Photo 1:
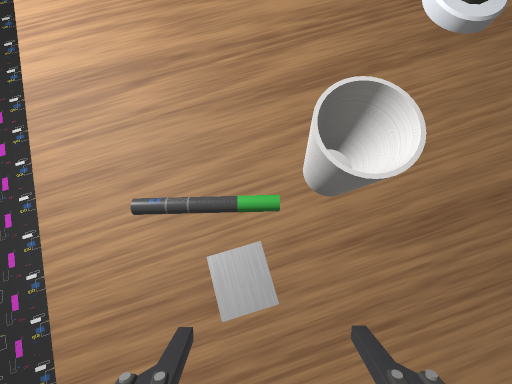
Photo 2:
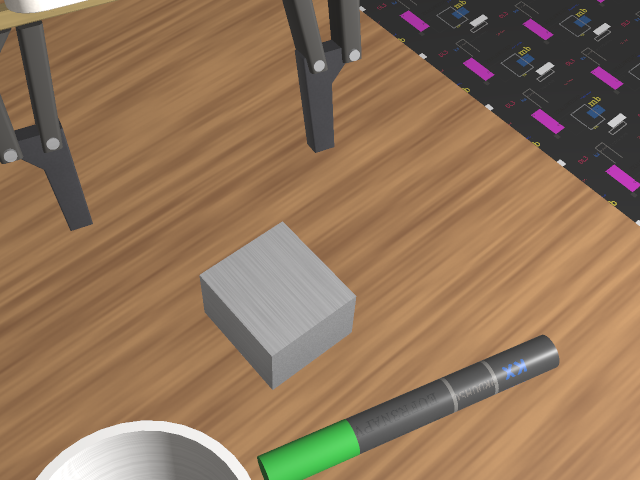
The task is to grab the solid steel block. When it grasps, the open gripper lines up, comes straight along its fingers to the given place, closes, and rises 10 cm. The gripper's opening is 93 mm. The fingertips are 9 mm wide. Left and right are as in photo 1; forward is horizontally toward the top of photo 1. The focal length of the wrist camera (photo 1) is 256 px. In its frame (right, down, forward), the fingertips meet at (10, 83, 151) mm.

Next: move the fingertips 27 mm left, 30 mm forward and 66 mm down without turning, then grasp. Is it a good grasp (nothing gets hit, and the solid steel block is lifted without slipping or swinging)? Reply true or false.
true

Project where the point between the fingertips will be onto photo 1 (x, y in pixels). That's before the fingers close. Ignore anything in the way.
(236, 273)

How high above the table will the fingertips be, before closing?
19 mm
